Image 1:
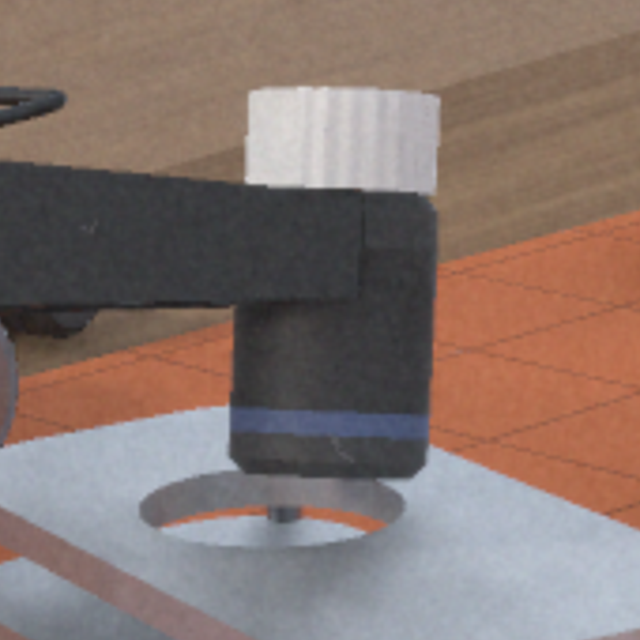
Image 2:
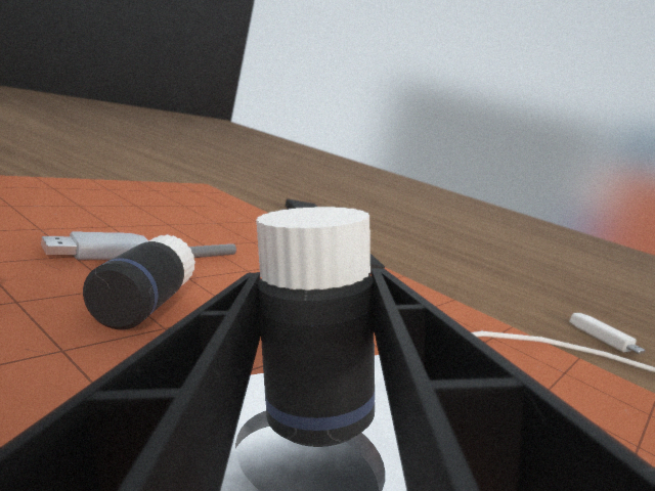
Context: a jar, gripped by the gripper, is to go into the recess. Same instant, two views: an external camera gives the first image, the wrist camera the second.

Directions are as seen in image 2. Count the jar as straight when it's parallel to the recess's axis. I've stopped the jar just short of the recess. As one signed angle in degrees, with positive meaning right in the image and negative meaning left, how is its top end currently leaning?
-16°

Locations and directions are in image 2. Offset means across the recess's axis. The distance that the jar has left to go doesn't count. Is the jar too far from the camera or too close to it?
Too far from the camera, by 7.1 mm.

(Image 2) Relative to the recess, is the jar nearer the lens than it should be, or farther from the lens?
Farther
